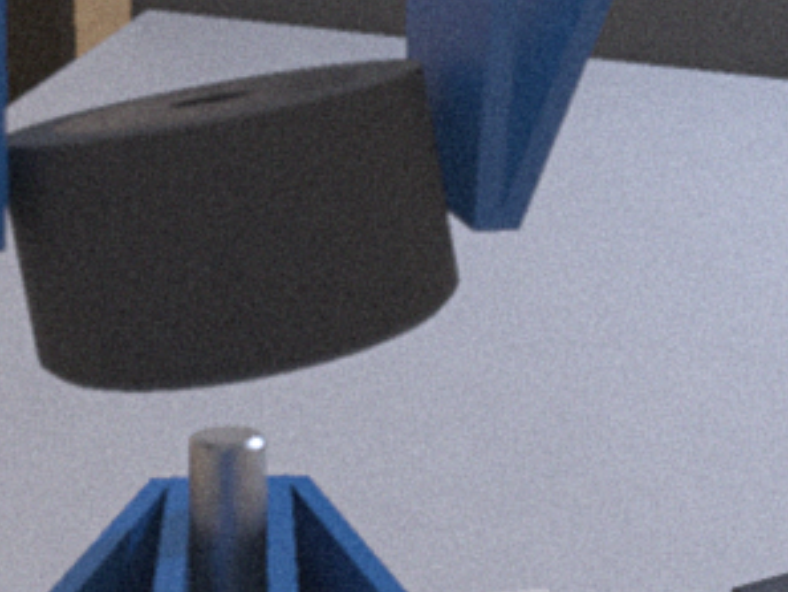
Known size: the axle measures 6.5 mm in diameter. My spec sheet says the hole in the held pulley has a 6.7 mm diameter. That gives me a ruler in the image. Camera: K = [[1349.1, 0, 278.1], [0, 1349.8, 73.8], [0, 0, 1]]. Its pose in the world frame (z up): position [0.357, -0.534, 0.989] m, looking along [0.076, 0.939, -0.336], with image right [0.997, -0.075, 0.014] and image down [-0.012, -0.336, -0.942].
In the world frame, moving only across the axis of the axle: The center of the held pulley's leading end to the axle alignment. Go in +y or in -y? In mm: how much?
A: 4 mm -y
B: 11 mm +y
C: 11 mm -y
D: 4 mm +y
D
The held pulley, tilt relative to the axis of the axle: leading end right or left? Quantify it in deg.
right, 10°
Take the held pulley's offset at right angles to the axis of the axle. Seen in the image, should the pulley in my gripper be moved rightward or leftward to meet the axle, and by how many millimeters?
Leftward, 2 mm
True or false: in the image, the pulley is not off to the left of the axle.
True
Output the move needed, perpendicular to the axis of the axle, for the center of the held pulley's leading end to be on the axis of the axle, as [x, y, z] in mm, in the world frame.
[-1.8, 3.9, -1.4]
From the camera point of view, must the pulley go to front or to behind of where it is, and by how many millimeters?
To behind, 4 mm
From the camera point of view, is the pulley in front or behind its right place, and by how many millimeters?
In front, 4 mm
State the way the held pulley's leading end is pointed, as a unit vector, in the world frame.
[0.17, -0.27, -0.95]
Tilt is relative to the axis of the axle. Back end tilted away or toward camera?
toward
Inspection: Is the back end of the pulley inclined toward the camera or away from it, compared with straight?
The back end is inclined 4° toward the camera.
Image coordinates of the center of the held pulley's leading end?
[250, 320]
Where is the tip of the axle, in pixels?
[227, 434]
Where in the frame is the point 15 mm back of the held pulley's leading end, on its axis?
[216, 136]
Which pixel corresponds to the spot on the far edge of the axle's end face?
[227, 425]
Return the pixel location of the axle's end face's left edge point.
[193, 435]
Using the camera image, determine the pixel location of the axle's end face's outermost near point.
[227, 443]
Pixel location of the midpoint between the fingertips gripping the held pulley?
[227, 209]
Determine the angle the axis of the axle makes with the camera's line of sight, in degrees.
75°
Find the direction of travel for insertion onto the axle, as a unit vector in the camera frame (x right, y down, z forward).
[0.01, 1.00, 0.00]
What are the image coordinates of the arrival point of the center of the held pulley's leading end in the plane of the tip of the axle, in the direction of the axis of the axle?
[252, 447]
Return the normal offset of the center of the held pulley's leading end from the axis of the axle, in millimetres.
5 mm
